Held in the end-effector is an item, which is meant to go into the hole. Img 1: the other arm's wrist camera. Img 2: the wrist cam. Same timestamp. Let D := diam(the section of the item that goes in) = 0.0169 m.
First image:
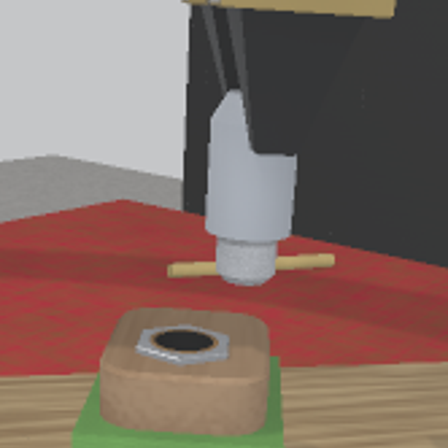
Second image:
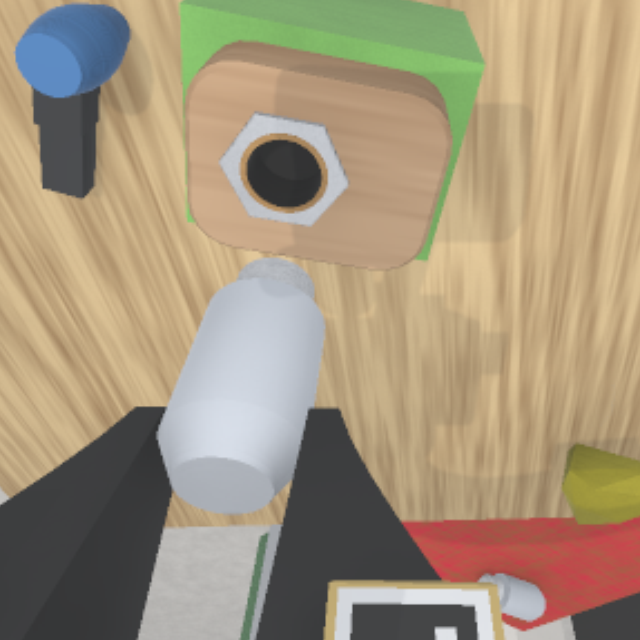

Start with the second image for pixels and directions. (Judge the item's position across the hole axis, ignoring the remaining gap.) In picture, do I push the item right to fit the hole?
No
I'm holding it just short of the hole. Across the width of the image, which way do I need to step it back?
To the left.
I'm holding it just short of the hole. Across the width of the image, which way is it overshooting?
To the right.
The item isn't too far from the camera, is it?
Yes, it is.
